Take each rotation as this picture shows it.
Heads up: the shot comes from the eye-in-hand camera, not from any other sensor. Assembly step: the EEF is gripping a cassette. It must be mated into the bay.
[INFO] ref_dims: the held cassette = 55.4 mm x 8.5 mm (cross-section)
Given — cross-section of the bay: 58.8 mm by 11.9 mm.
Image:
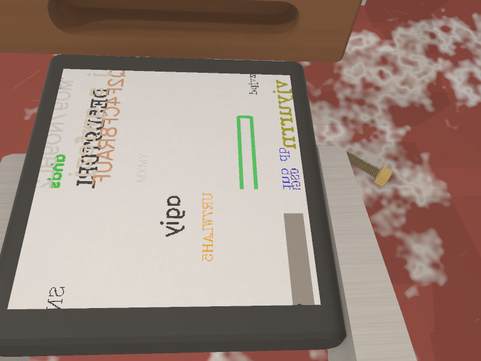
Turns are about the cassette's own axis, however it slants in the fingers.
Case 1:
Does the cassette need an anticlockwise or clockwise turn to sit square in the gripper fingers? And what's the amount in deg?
Anticlockwise, 4°
